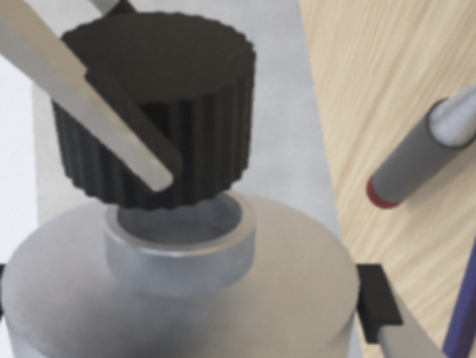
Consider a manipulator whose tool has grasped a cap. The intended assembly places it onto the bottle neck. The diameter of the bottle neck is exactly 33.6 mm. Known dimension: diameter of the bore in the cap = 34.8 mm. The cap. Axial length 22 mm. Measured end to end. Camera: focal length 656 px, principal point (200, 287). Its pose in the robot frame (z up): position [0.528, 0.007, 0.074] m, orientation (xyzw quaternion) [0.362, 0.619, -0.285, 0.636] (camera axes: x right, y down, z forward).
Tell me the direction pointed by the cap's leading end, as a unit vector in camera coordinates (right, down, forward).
[0.00, 0.72, 0.69]
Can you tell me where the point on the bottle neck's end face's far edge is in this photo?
(177, 179)
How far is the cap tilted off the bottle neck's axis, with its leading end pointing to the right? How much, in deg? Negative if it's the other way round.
0
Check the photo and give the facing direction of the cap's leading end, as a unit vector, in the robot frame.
[0.99, -0.15, 0.06]
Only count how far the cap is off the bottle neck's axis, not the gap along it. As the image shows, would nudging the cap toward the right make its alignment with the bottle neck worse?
No
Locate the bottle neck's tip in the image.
(179, 212)
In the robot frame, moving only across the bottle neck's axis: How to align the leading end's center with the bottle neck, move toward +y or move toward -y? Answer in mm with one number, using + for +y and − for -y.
1
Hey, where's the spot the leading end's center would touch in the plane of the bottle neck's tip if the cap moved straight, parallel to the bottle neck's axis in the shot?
(158, 211)
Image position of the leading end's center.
(156, 154)
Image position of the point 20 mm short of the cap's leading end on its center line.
(151, 60)
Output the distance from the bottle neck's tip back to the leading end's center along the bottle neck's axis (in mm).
13 mm
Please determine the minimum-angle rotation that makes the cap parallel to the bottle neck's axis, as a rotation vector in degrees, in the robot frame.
[-1, -1, 9]
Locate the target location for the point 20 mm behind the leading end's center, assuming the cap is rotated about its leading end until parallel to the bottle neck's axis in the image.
(152, 55)
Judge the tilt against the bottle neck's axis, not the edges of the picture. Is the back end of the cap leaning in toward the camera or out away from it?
toward
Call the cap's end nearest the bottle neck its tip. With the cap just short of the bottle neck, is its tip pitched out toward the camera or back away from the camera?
Back away from the camera
